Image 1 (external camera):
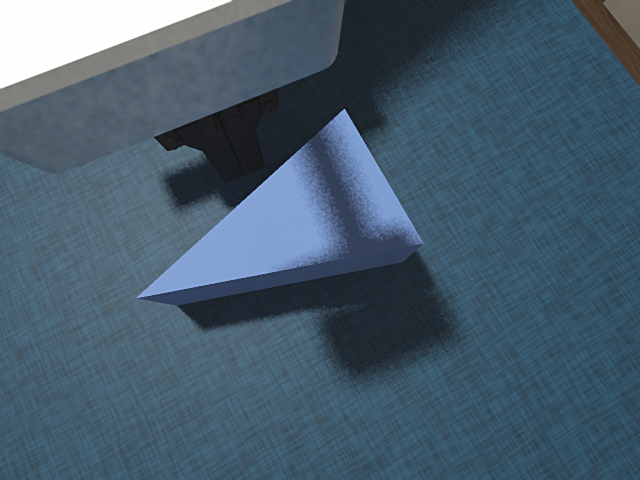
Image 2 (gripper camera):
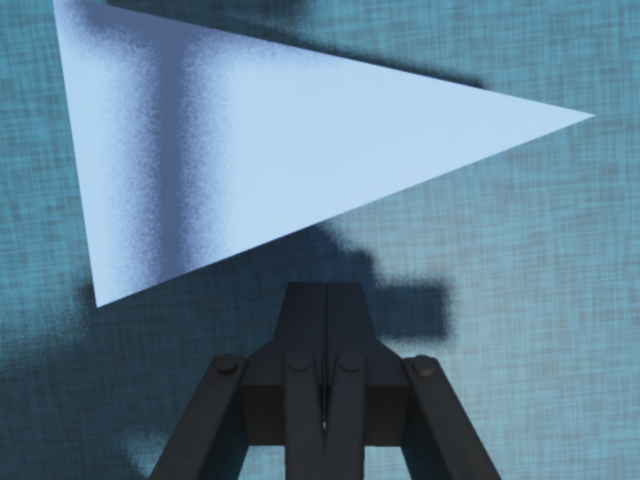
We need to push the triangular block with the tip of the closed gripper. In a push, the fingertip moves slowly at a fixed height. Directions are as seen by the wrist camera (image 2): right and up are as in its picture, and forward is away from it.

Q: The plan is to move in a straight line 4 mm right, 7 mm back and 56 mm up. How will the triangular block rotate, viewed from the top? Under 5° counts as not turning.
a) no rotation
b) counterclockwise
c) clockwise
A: b

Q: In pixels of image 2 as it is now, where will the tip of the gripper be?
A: (340, 100)

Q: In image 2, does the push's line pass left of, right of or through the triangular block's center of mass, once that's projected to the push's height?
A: Right of it

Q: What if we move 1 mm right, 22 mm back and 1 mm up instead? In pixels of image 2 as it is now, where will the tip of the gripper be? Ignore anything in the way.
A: (332, 321)

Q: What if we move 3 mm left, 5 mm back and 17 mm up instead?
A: (313, 248)

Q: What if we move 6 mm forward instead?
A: (324, 308)
